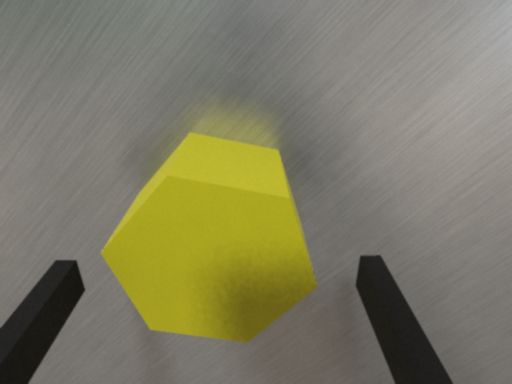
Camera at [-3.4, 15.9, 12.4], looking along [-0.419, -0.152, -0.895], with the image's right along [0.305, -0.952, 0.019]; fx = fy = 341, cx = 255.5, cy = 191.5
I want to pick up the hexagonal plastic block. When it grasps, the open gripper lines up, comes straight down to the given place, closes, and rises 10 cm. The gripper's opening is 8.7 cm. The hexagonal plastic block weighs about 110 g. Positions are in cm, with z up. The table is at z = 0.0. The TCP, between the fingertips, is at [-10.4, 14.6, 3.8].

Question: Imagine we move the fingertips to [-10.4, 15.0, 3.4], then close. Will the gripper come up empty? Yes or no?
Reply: No
